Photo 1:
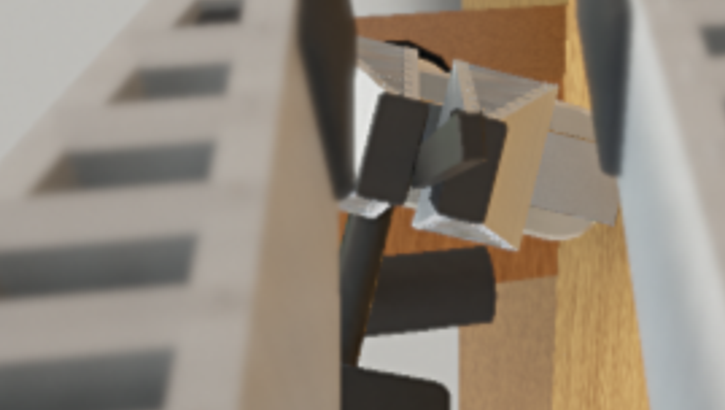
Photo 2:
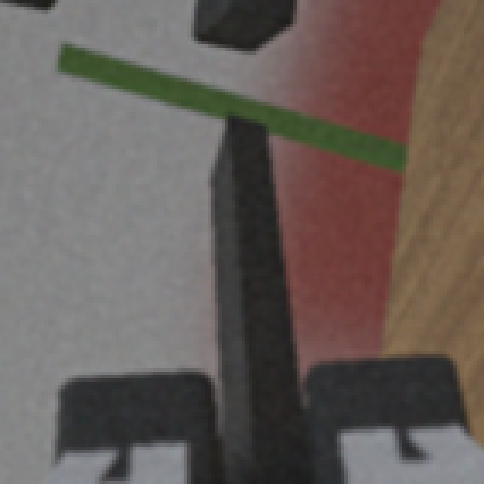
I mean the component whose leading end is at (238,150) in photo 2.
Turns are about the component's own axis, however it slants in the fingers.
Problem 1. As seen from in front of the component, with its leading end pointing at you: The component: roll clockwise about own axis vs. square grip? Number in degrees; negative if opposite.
-18.9
